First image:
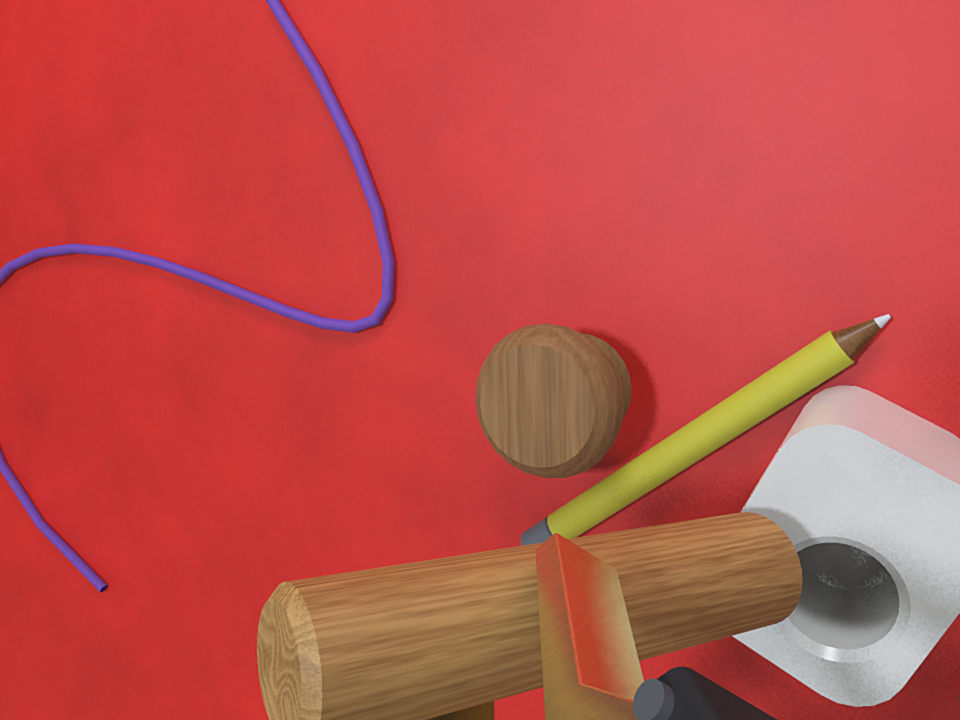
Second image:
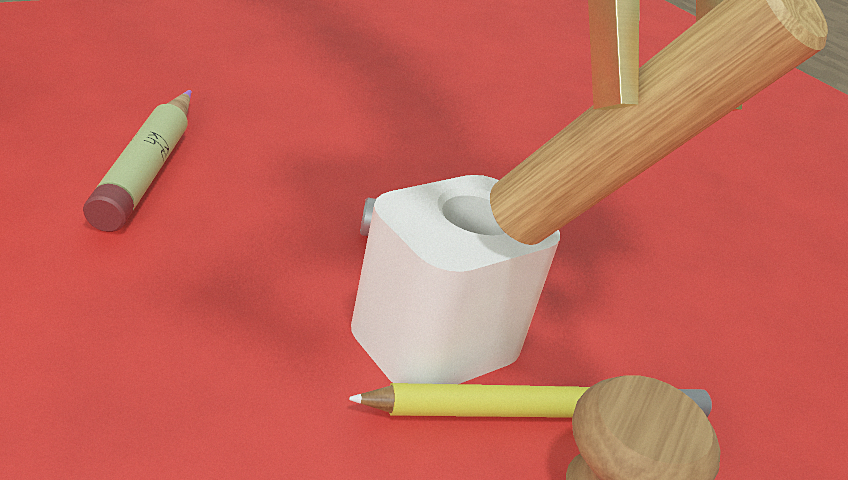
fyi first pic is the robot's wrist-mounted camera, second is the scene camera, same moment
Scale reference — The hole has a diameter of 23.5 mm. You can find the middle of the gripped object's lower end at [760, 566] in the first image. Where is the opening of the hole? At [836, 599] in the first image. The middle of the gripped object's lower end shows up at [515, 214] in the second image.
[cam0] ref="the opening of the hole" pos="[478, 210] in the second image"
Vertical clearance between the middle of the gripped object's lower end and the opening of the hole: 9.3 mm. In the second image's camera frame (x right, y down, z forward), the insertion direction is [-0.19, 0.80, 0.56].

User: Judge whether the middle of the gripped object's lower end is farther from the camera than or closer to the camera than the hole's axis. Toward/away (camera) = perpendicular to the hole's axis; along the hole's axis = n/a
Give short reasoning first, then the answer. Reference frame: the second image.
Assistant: The second image: tip at [515, 214], hole at [478, 210]
The first image: tip at [760, 566], hole at [836, 599]
Let g be the gap along the axis, d the offset away from the second image's camera, and s the offset to the right in the second image
s ≈ 11.4 mm
In the second image it looks 1.6 mm out along the axis: 0.85 g + 0.52 d - 0.01 s = 1.6
In the first image it looks -2.6 mm out along the axis: 0.39 g + 0.85 d + 0.34 s = -2.6
Solving: g = 9.3 mm, d = -11.9 mm
Answer: Closer
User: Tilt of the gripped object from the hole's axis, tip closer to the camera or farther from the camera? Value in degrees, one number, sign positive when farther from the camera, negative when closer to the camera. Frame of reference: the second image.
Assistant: 14
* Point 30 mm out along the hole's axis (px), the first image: [824, 666]
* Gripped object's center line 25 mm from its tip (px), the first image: [674, 584]
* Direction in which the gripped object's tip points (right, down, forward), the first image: [0.84, 0.00, 0.54]
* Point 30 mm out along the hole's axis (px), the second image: [501, 129]
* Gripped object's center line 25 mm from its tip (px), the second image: [570, 174]
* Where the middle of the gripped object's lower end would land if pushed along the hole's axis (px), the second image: [507, 239]
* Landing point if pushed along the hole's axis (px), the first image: [766, 551]
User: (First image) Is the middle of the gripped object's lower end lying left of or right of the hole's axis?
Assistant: Left
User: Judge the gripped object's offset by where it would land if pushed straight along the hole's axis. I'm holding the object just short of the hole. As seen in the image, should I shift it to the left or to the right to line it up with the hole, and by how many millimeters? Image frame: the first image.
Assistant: To the right, 15.6 mm
